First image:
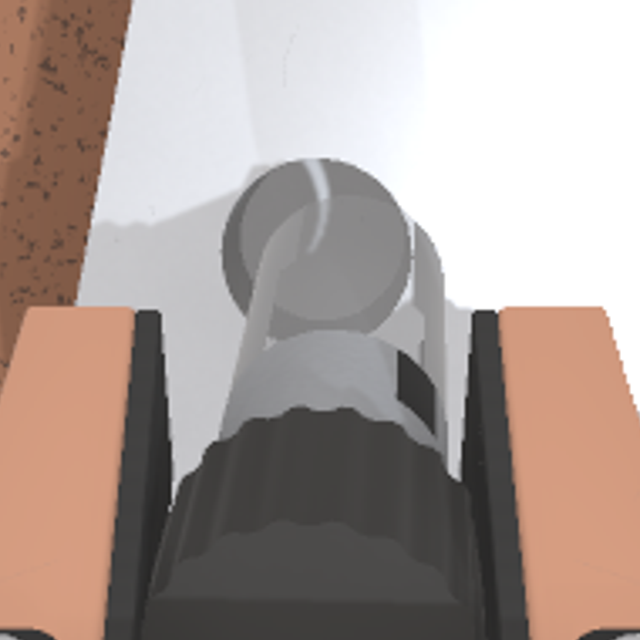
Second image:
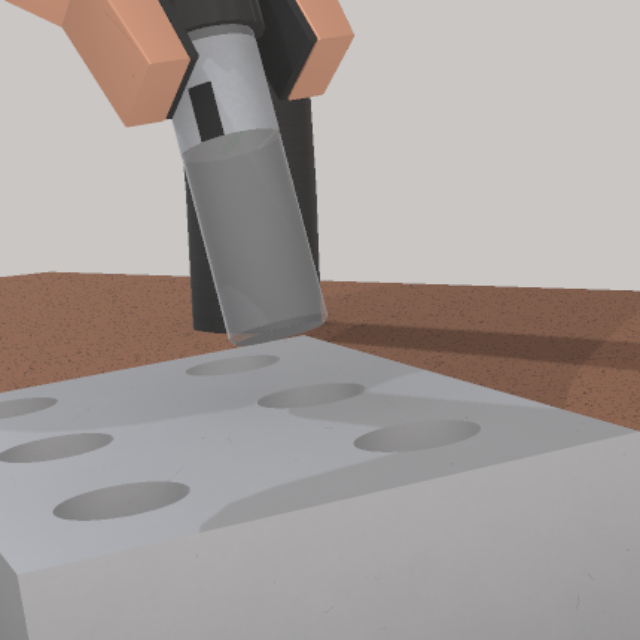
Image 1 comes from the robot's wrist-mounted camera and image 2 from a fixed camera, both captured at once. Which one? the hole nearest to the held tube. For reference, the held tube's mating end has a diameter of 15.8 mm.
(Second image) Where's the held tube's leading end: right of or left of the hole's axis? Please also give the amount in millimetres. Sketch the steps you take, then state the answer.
Tip at [279, 334], hole at [311, 395]
Gap along the axis ≈ 10.3 mm
Pushed straight in, it lands at [289, 398]
Its miss has a component of 22.7 px left
Scale that way ≈ 6.37 px/mm
Offset = 22.7 / 6.37 = 3.6 mm
Answer: left, 3.6 mm
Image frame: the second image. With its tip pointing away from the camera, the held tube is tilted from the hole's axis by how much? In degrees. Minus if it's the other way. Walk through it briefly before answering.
If it were straight, the held tube would be seen about 81° from end-on
It's seen about 97° from end-on
Its tail end leans 97 - 81 = 16° away from the camera, so its tip points toward the camera
Answer: -16
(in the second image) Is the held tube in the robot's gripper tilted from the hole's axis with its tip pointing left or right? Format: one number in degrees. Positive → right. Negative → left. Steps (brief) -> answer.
Tip at [279, 334]
50 mm back along its center line: [200, 28]
If it were straight, that would be at [233, 6]
The difference has a component of 37.3 px left
At about 6.52 px/mm, that's 37.3 / 6.52 = 5.7 mm
Its tail end leans asin(5.7 / 50) = 7° that way, so its tip points right
Answer: 7
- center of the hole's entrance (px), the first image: [316, 254]
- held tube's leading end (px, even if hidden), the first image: [351, 281]
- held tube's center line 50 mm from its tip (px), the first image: [320, 568]
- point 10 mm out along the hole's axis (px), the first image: [313, 261]
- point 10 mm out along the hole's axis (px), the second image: [302, 332]
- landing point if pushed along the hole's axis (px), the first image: [351, 272]
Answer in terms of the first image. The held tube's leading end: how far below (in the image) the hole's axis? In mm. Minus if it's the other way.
1.6
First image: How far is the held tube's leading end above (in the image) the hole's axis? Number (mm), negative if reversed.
-1.6
